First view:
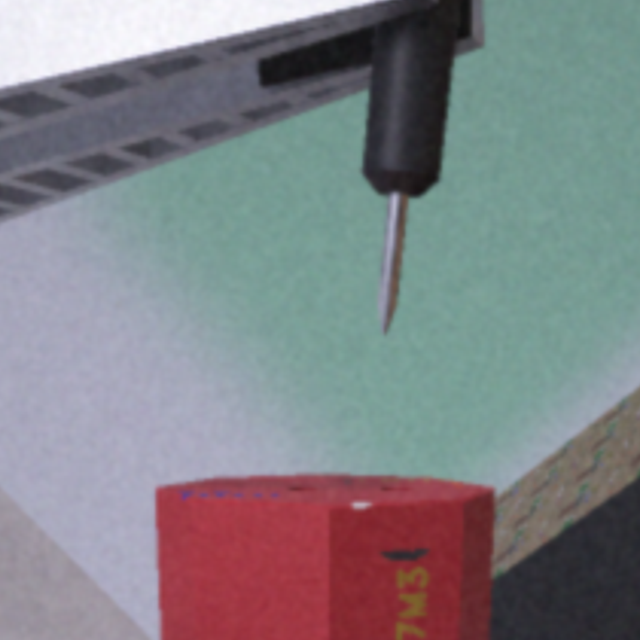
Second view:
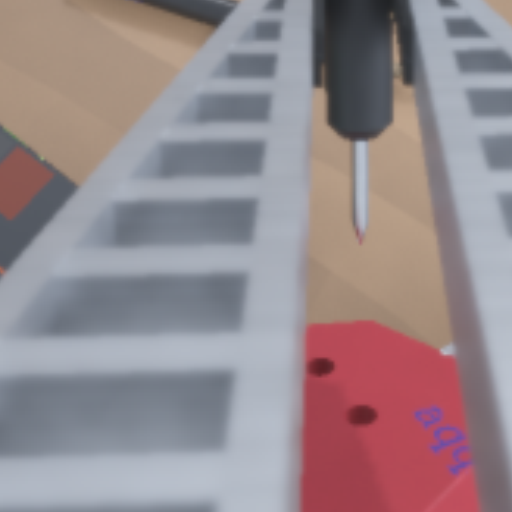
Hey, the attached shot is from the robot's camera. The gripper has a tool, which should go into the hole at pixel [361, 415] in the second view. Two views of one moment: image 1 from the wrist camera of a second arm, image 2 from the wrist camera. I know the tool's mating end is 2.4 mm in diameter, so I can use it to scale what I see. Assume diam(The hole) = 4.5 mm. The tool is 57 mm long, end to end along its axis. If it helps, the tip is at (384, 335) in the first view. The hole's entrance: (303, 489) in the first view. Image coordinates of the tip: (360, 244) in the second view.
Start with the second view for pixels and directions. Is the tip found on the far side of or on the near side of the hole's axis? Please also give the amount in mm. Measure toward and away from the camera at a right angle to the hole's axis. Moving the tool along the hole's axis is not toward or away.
far side, 11 mm
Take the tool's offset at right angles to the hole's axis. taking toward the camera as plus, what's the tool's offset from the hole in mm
-11 mm
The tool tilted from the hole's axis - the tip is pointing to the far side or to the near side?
near side
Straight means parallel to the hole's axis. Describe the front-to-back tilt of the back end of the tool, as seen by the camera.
Leaning away from the camera
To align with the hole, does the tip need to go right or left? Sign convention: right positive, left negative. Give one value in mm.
0
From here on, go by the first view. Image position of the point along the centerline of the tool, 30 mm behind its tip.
(412, 62)
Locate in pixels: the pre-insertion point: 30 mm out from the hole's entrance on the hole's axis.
(303, 249)
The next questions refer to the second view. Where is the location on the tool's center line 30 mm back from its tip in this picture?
(358, 37)
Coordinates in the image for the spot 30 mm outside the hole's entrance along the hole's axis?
(359, 213)
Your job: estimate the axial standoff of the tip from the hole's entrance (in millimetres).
19 mm
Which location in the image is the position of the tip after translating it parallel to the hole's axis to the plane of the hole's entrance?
(361, 364)
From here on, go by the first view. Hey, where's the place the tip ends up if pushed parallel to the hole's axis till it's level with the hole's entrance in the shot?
(381, 493)
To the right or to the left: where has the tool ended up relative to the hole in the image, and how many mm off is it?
To the right, 10 mm
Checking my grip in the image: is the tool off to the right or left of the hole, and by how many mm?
Right, 10 mm
